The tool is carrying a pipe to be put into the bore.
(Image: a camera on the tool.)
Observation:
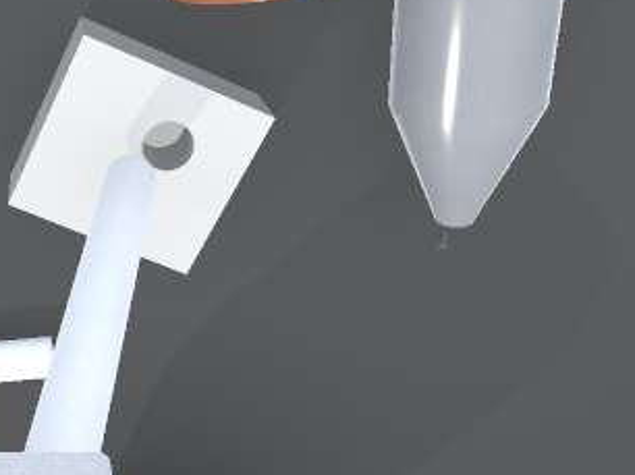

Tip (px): [130, 177]
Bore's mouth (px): [168, 146]
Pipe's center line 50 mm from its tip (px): [84, 364]
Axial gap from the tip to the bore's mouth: 5.5 mm
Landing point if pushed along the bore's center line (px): [128, 166]
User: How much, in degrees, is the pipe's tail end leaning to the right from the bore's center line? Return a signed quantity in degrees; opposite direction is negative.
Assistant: -14
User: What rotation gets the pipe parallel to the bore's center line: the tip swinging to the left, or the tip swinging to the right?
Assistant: Left
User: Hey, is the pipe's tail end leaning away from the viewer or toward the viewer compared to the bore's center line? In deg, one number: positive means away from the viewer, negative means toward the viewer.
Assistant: 5
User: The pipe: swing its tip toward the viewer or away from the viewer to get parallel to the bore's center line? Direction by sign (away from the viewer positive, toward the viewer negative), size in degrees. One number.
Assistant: 5
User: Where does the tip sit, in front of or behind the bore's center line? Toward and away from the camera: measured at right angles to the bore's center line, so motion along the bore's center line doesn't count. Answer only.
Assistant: Behind
